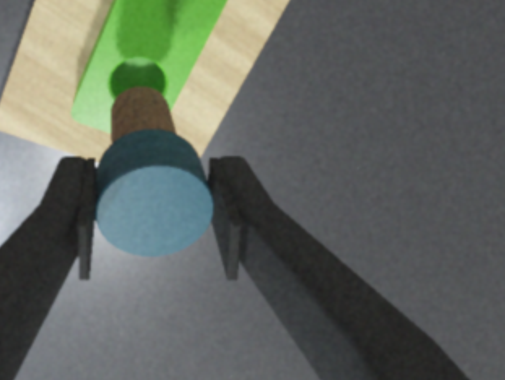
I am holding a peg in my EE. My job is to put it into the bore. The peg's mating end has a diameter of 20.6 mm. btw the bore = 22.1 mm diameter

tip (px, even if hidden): [139, 109]
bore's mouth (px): [138, 84]
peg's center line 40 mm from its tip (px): [152, 196]
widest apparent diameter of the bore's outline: 56 px
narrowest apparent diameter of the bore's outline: 50 px
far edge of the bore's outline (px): [139, 108]
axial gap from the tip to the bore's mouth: 18 mm
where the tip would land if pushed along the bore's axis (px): [138, 84]
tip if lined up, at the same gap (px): [139, 109]
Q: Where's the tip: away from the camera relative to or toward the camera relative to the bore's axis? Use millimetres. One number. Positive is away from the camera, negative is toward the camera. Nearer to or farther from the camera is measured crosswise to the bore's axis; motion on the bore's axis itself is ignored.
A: 0
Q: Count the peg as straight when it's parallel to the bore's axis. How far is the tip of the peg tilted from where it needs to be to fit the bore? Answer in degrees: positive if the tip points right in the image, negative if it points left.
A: -3.0°
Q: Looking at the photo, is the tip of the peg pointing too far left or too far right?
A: It's pointing too far left.
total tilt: 3.0 deg
